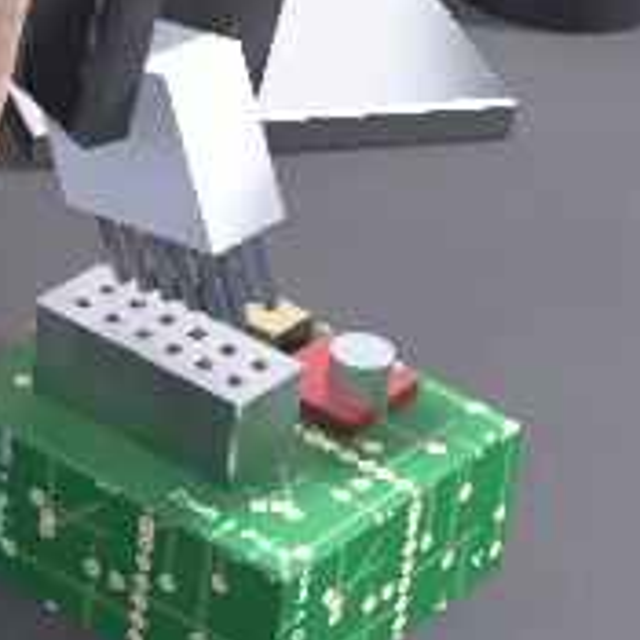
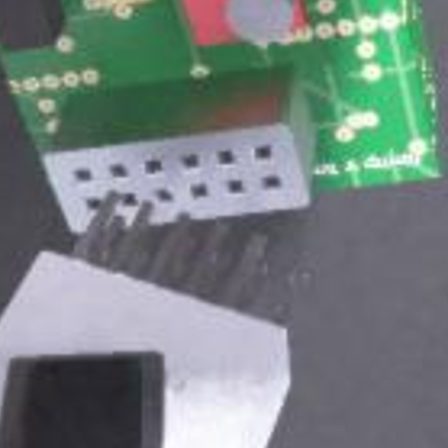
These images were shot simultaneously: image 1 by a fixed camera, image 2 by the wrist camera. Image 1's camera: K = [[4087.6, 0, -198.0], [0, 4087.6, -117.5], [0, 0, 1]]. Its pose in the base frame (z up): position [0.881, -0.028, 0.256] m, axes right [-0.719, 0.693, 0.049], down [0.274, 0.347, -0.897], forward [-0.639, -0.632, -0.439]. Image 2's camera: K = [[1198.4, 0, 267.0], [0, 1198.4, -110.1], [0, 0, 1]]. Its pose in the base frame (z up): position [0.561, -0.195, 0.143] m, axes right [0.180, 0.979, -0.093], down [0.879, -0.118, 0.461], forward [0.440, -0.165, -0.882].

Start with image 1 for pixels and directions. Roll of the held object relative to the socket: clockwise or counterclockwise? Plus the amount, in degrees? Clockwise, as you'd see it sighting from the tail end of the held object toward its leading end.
13.3° clockwise
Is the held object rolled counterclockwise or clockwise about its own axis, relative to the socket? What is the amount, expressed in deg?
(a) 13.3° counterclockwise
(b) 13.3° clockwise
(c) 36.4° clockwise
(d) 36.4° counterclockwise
b
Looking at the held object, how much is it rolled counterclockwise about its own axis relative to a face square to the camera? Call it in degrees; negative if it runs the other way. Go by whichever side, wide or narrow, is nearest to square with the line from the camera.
31.5
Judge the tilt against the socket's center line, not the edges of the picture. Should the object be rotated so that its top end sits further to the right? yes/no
yes
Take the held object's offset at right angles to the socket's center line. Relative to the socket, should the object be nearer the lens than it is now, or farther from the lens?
Farther
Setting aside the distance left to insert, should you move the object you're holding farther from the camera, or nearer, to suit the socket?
Farther
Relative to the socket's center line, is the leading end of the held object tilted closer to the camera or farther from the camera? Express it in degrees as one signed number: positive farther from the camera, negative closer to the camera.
-4.4
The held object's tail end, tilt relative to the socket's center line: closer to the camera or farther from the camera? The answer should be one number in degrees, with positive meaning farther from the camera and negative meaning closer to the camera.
4.4
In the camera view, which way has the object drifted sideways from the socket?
To the right
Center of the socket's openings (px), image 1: (169, 332)
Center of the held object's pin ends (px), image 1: (196, 295)
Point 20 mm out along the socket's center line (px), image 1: (189, 140)
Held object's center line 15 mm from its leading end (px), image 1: (155, 145)
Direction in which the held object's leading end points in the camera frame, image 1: [0.27, 0.91, 0.31]
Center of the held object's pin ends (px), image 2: (205, 233)
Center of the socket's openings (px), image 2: (176, 180)
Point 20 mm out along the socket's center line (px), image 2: (135, 352)
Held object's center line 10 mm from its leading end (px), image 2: (158, 329)
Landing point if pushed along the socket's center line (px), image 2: (214, 186)
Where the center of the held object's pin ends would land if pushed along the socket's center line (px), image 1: (190, 352)
